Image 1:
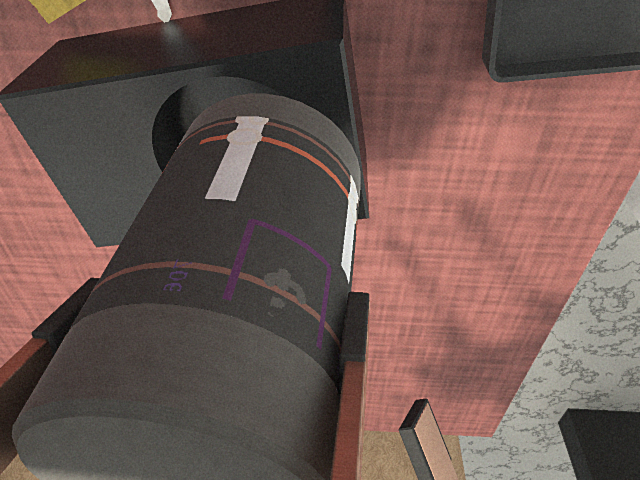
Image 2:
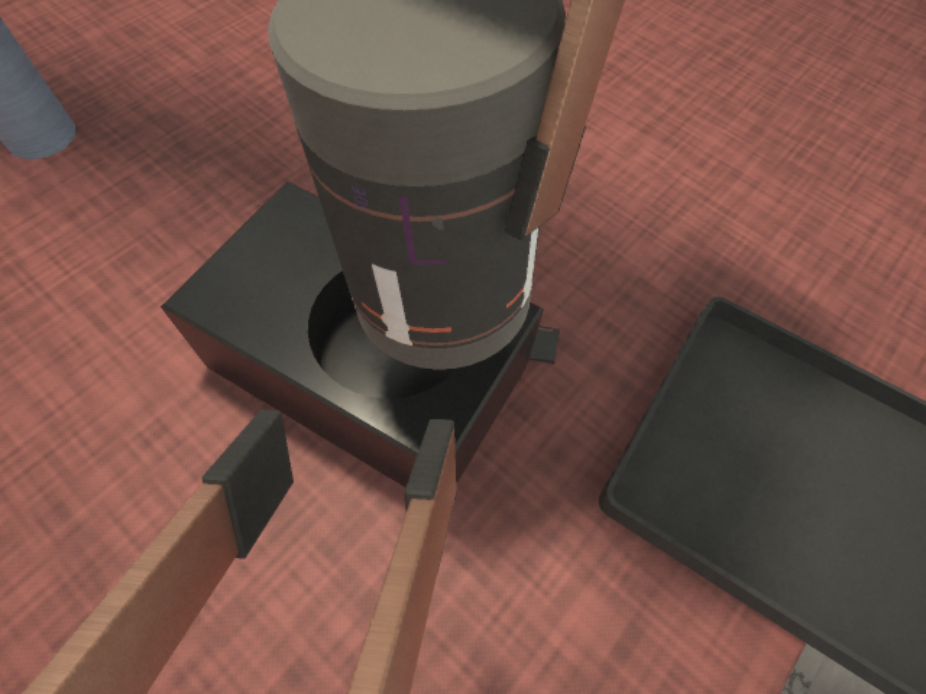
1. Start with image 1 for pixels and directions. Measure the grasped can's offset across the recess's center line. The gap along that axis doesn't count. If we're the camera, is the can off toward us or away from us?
toward us
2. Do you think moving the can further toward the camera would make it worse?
Yes
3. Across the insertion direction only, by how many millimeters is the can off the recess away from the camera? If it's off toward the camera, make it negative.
-15.4 mm
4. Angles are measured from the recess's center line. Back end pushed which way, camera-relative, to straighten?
Toward the camera.
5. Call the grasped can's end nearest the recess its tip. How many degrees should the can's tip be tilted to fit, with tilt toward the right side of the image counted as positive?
-4°
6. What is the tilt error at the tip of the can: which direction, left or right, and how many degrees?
Right, 4°
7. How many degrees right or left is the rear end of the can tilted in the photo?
4° left.
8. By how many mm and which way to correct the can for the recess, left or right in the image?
14.9 mm left
